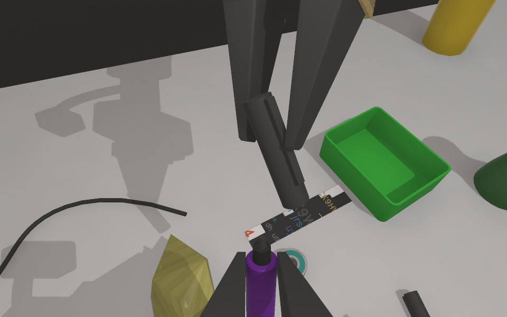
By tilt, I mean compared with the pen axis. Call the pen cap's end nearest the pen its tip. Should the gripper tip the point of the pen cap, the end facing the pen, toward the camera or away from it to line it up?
Away from it
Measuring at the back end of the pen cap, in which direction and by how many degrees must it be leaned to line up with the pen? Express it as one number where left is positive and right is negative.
-22°
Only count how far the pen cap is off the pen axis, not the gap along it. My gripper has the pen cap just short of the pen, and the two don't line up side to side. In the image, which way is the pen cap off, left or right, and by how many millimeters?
Right, 14.0 mm
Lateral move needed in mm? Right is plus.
-14.0 mm
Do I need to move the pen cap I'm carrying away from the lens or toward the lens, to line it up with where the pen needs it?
I need to move it toward the lens.
